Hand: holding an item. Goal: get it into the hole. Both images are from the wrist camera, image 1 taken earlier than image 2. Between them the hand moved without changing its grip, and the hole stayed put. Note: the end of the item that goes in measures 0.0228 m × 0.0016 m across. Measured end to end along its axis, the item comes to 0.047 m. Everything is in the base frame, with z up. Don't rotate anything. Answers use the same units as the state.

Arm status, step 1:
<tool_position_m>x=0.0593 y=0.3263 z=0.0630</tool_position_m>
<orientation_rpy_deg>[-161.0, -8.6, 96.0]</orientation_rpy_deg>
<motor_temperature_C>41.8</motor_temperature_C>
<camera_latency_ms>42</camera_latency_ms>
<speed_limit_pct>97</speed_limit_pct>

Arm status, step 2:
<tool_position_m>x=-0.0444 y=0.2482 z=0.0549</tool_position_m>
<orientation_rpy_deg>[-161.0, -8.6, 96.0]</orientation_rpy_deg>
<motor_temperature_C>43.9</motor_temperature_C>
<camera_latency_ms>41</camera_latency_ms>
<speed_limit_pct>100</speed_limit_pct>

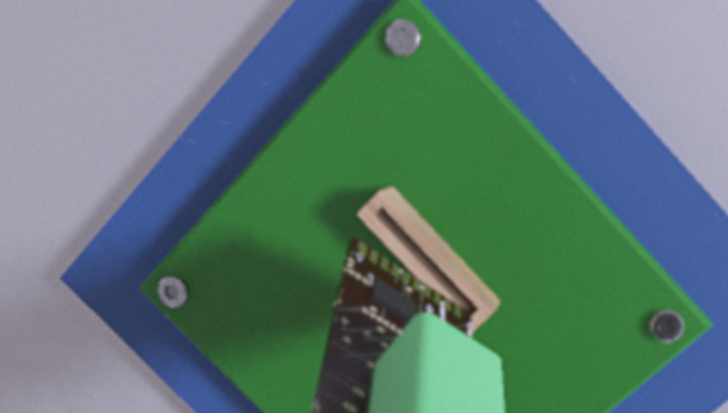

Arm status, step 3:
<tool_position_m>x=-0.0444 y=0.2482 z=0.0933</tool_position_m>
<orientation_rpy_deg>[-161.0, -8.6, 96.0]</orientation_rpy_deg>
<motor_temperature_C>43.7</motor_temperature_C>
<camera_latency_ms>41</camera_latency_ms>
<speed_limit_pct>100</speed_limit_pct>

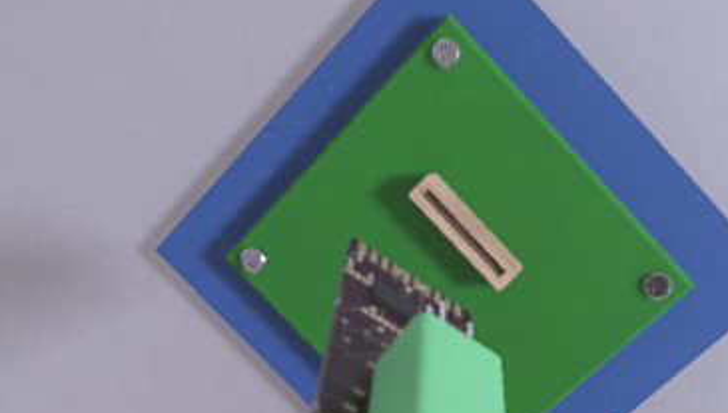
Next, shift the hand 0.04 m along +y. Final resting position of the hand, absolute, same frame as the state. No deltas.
x=-0.0444 y=0.2882 z=0.0933
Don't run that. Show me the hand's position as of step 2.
x=-0.0444 y=0.2482 z=0.0549
